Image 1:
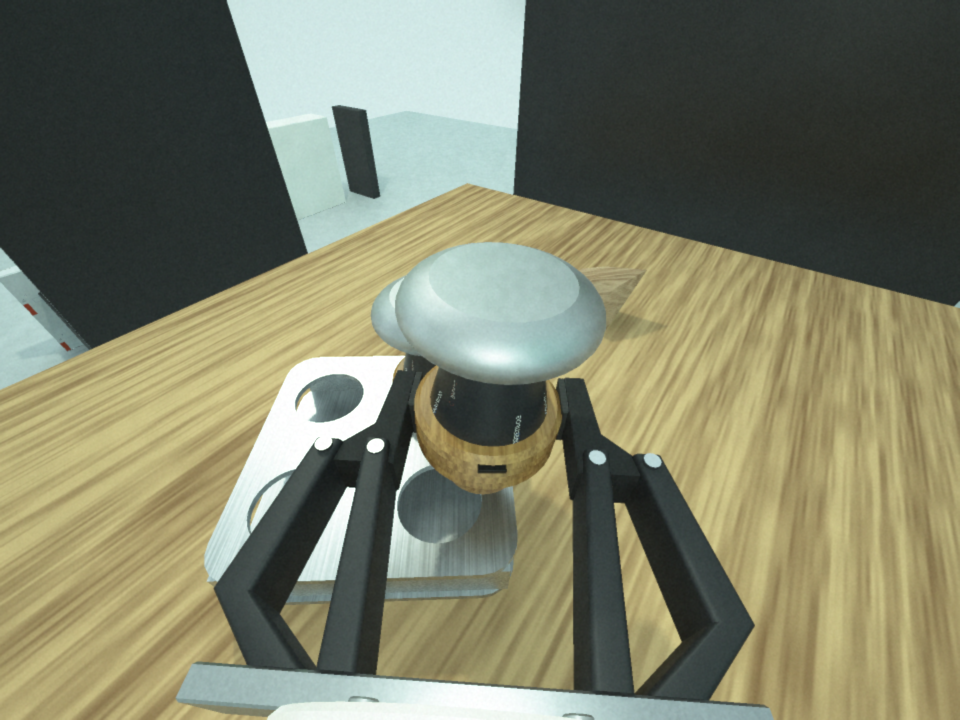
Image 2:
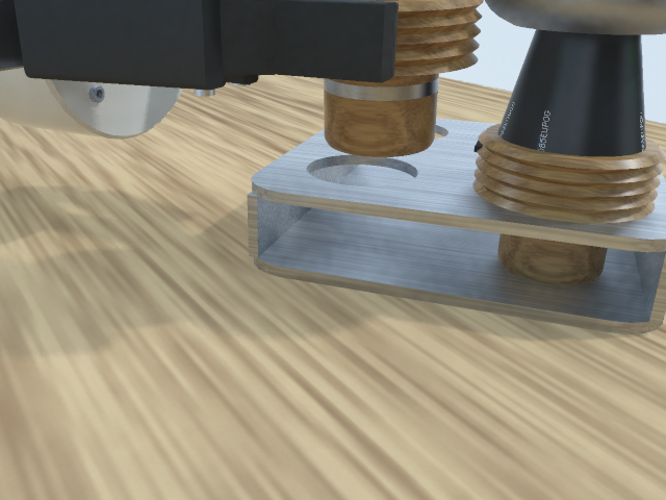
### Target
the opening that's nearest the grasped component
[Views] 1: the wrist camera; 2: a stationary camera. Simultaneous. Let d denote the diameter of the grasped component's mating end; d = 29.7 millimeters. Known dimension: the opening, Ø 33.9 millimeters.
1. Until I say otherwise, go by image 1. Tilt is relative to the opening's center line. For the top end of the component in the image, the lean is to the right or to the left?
right

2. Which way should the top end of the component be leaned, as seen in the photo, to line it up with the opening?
Left

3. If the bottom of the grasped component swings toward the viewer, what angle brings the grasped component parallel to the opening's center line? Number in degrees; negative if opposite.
+1

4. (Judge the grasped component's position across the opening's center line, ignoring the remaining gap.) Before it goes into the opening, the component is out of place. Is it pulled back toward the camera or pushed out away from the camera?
Pushed out

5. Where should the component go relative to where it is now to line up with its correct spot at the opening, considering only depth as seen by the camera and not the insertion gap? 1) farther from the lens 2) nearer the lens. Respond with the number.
2
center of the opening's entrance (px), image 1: [439, 500]
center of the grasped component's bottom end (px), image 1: [481, 461]
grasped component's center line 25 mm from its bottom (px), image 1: [486, 421]
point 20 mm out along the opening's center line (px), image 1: [436, 473]
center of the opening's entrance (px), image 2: [362, 169]
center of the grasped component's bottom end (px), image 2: [379, 140]
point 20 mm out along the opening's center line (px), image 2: [365, 103]
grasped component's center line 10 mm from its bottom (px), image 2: [380, 104]
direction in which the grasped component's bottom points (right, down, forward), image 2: [0.00, 0.90, 0.44]
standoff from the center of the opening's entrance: 13.6 mm
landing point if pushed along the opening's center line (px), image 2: [376, 188]
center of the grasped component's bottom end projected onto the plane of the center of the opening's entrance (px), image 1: [480, 479]

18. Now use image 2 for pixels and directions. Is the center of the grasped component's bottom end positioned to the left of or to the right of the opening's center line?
right

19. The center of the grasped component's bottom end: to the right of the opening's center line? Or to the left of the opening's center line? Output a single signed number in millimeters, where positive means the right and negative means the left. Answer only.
+4.4
